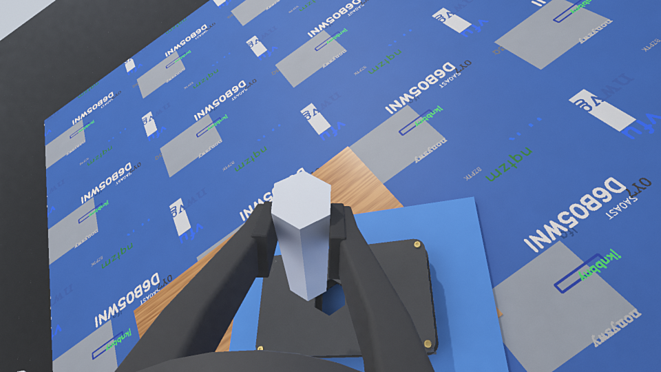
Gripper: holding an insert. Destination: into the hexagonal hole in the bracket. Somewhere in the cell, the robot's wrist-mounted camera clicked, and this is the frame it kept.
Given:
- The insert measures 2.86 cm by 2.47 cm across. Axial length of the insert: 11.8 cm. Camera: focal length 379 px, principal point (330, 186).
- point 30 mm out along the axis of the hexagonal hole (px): (315, 286)

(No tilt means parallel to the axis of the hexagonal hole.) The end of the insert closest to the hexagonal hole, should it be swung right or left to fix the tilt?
It should be swung right.

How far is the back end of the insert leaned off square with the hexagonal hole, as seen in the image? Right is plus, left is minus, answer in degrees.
21.9°
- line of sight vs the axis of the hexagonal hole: 25.2°
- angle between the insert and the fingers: 53.0°

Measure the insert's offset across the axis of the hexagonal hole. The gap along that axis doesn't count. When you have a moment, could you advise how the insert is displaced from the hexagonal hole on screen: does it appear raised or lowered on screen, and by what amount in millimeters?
Lowered, 2 mm

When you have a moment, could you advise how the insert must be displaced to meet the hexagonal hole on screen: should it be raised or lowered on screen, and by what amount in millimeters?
Raised, 2 mm
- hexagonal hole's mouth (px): (329, 296)
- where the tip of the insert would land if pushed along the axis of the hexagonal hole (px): (334, 298)
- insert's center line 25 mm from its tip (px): (307, 268)
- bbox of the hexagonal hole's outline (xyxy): [314, 278, 345, 314]

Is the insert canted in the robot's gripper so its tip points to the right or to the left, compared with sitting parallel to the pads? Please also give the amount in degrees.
0.0°
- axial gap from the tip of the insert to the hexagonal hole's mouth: 51 mm
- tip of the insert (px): (308, 280)
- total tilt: 21.9°
